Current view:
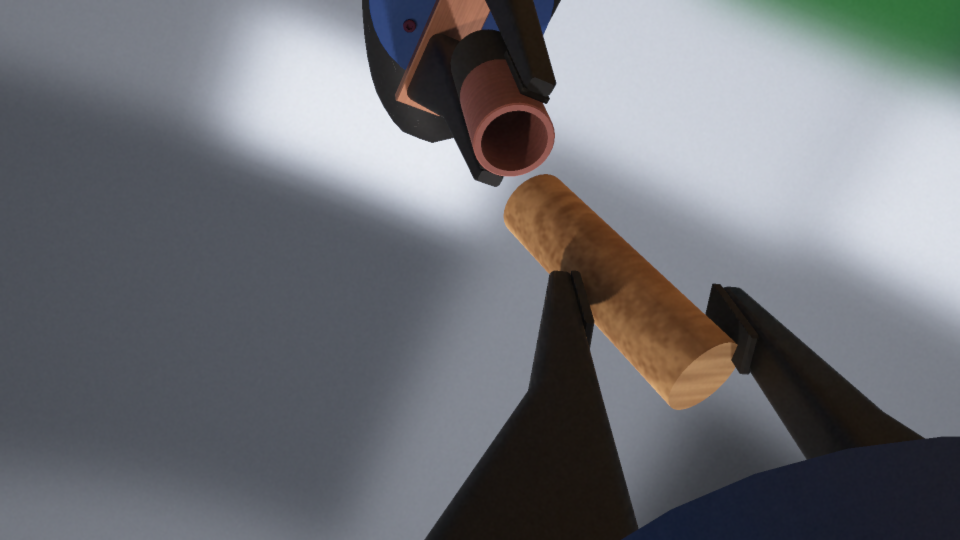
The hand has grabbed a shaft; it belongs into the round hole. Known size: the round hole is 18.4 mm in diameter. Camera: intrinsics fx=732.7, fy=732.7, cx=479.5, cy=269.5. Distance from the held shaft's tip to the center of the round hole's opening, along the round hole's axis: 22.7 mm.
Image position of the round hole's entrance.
(514, 141)

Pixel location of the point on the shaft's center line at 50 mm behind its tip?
(662, 334)

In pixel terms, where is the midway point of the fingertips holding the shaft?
(642, 294)

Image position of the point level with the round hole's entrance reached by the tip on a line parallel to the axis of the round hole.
(517, 158)

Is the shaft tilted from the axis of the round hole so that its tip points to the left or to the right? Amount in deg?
Left, 18 degrees

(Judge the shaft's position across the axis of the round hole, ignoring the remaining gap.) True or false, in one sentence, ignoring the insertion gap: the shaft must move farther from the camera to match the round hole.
False, it must not move farther from the camera.

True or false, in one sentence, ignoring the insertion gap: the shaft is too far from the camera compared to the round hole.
True, it is too far from the camera.

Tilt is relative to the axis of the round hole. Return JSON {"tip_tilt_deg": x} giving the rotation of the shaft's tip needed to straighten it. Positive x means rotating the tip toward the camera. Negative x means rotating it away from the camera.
{"tip_tilt_deg": -10}

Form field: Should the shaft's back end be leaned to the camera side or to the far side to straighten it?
The back end should be leaned 10° to the camera side.

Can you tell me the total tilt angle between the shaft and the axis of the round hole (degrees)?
21 degrees
